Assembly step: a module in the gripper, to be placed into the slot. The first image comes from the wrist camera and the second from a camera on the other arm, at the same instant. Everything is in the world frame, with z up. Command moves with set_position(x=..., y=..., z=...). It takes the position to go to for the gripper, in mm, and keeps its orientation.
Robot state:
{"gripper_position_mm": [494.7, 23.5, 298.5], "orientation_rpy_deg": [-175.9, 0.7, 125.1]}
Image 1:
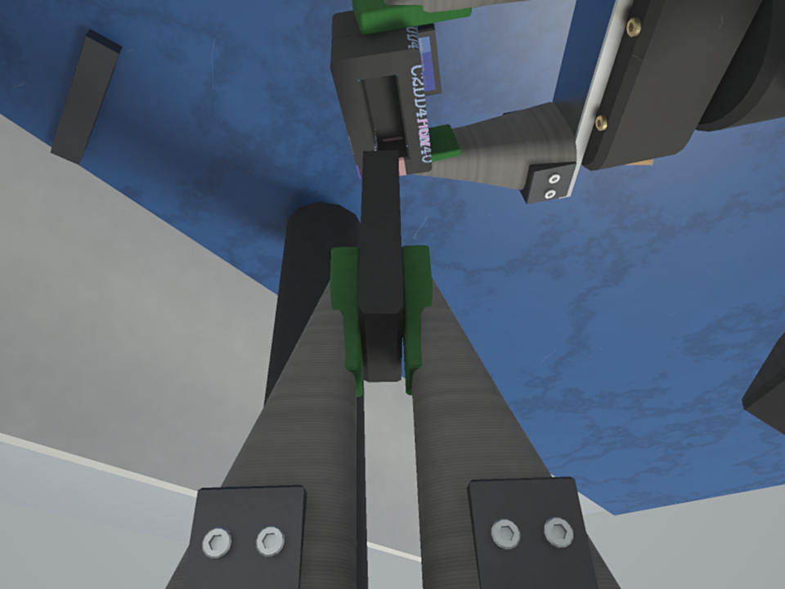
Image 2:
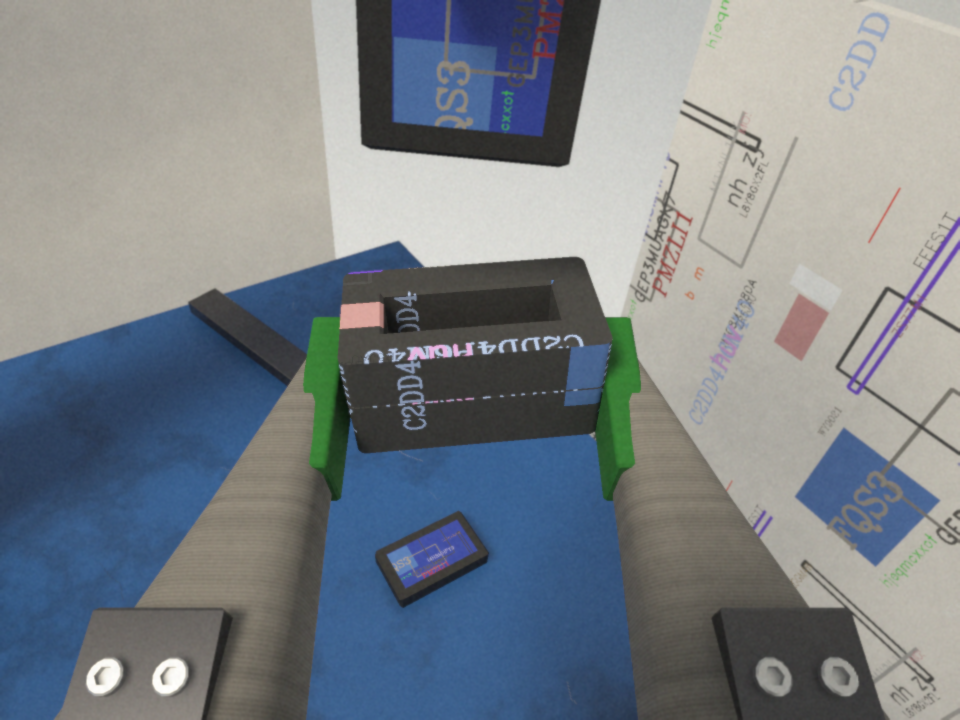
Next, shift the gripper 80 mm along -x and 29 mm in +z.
set_position(x=414.7, y=23.5, z=327.5)
